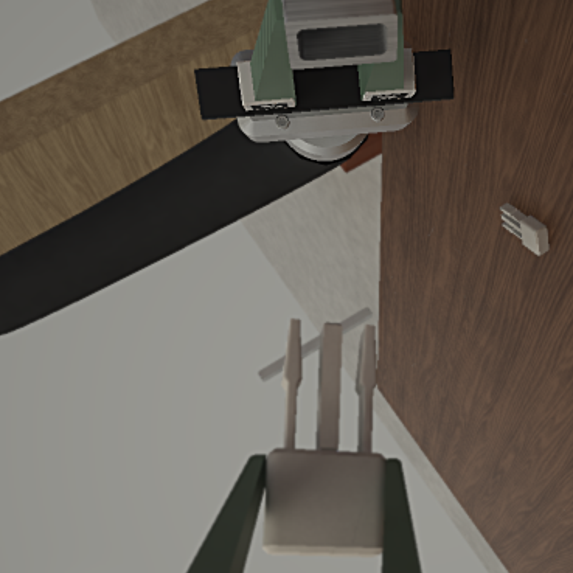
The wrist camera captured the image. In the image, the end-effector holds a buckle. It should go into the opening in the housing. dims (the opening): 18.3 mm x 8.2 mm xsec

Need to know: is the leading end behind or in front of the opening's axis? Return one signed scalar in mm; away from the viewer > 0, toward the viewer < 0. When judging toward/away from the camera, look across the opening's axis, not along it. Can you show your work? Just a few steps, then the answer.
Leading end at (331, 328), opening at (342, 42)
Gap along the axis ≈ 61.4 mm
Pushed straight in, it lands at (302, 68)
Its miss has a component of 22.4 px away from the viewer
Scale that way ≈ 3.73 px/mm
Offset = 22.4 / 3.73 = 6.0 mm
Answer: +6.0

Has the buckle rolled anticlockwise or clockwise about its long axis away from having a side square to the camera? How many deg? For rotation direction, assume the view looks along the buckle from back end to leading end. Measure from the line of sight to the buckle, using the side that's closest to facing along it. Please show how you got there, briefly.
Across its leading end, its midline runs from (289, 324) to (371, 331)
Square to the camera, that would run from (289, 326) to (372, 329)
So it's rolled about 6° clockwise
Answer: clockwise, 6°

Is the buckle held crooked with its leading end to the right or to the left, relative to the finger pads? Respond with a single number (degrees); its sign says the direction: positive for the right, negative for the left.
-1

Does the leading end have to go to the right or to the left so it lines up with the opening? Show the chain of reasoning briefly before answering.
Leading end at (331, 328), opening at (342, 42)
Gap along the axis ≈ 61.4 mm
Pushed straight in, it lands at (302, 68)
Its miss has a component of 43.5 px to the left
Scale that way ≈ 4.83 px/mm
Offset = 43.5 / 4.83 = 9.0 mm
Answer: right

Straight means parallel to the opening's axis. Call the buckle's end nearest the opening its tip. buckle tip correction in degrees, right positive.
-8

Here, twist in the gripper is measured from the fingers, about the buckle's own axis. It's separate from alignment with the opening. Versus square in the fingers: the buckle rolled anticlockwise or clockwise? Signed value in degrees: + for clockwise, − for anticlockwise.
+11

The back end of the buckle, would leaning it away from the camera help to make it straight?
No

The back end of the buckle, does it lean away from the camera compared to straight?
Yes

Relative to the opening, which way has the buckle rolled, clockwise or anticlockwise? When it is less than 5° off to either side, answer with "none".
clockwise

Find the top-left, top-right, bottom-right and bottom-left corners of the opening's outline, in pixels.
(295, 29), (387, 22), (387, 54), (299, 61)

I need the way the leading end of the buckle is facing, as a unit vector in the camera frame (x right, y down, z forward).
[0.01, -0.98, 0.21]

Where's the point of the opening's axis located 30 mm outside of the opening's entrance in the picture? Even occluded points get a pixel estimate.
(358, 162)

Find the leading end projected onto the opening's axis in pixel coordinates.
(378, 306)
